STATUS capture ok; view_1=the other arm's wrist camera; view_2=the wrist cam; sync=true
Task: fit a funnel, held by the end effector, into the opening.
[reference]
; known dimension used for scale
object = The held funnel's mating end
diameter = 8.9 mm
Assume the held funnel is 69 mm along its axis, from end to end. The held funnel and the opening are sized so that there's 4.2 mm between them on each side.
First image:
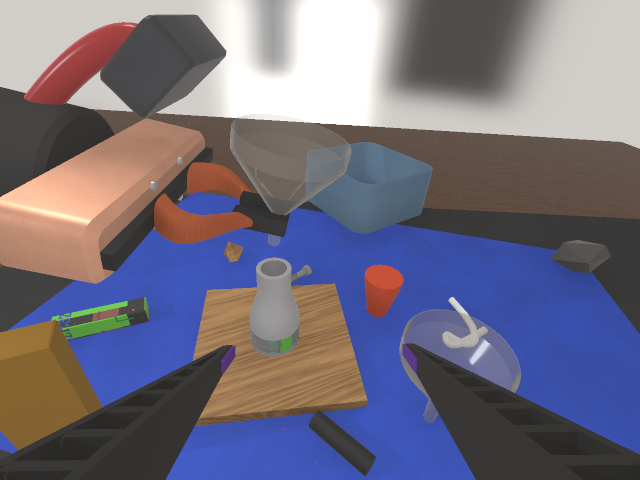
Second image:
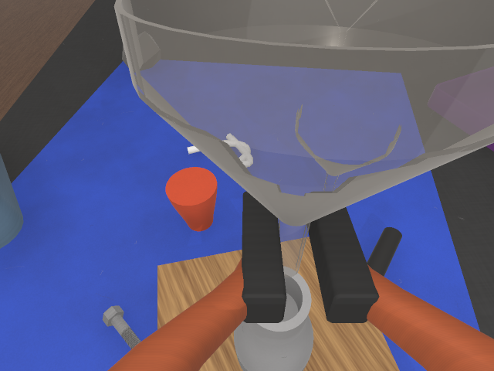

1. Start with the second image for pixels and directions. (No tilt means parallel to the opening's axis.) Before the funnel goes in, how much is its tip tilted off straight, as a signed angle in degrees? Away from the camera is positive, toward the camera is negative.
-10°

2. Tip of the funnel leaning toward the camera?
Yes

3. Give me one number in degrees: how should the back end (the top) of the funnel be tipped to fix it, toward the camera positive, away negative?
+10°

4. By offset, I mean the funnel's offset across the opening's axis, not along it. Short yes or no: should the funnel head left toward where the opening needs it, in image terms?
Yes

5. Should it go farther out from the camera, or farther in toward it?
Farther in toward the camera, 0.6 mm.
